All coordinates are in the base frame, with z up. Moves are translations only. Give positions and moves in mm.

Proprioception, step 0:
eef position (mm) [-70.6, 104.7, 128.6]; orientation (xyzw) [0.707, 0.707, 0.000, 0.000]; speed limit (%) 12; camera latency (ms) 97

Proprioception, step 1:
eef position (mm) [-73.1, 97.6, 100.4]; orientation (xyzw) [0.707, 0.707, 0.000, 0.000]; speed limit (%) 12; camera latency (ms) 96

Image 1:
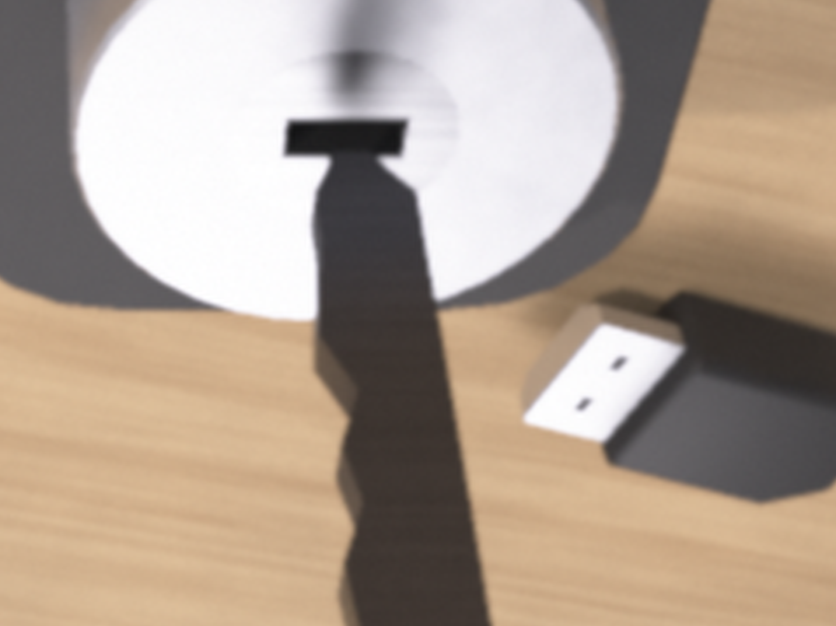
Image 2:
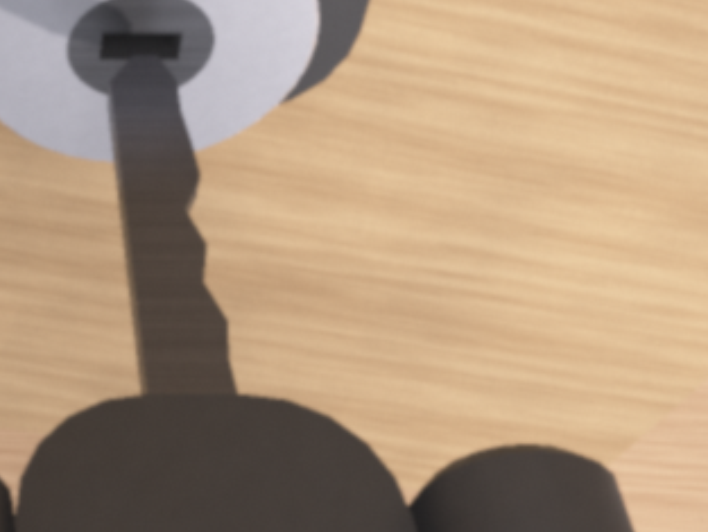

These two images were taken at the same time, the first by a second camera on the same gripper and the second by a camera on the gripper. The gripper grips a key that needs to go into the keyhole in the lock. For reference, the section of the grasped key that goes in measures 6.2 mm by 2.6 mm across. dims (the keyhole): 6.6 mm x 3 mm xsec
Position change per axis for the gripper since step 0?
[-2.5, -7.1, -28.2]

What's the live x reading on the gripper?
-73.1

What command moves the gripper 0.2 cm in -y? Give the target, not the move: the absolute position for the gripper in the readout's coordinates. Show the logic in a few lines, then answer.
Now at [-73.1, 97.6, 100.4]
Move by [0.0, -2.0, 0.0]
x: -73.1 + 0.0 = -73.1
y: 97.6 - 2.0 = 95.6
z: 100.4 + 0.0 = 100.4
=> [-73.1, 95.6, 100.4]

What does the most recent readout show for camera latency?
96 ms

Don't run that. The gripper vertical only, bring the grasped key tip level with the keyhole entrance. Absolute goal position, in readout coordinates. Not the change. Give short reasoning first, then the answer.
Now at [-73.1, 97.6, 100.4]
Move by [0.0, 0.0, -2.4]
x: -73.1 + 0.0 = -73.1
y: 97.6 + 0.0 = 97.6
z: 100.4 - 2.4 = 98.0
=> [-73.1, 97.6, 98.0]
